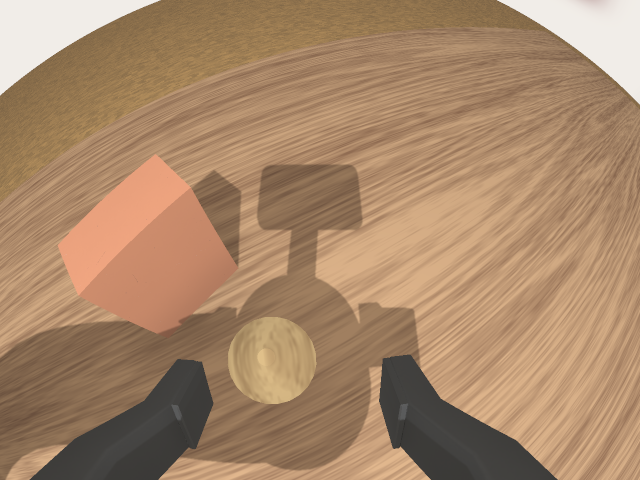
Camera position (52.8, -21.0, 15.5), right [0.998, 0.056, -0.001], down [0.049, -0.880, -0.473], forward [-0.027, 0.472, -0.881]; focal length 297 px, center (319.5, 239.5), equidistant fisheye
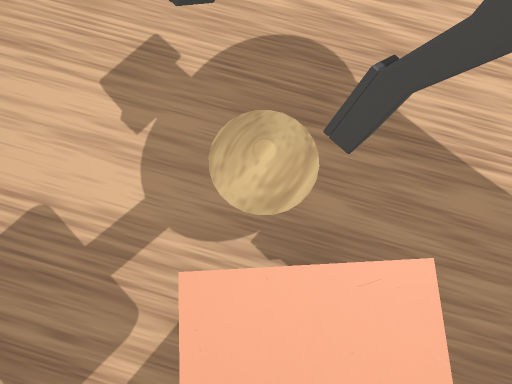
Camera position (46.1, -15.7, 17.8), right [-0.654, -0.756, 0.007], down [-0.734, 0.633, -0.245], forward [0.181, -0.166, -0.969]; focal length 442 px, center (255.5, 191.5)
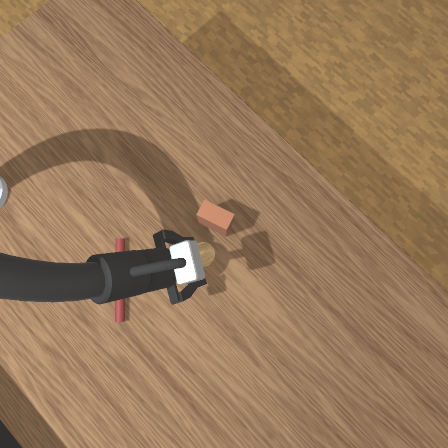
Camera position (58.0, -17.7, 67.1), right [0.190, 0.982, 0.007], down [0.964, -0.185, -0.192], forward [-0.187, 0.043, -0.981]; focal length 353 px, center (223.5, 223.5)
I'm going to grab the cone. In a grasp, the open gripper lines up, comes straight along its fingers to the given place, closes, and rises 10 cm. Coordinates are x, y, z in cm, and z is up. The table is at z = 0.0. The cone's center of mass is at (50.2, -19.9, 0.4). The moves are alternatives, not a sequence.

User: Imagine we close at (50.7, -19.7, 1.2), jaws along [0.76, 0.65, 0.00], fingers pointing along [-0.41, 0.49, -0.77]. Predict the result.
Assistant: It slips out as the fingers close.

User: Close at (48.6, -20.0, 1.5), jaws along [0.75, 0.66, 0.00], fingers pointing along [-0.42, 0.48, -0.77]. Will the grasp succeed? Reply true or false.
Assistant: false

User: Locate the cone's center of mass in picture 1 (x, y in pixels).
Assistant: (269, 359)
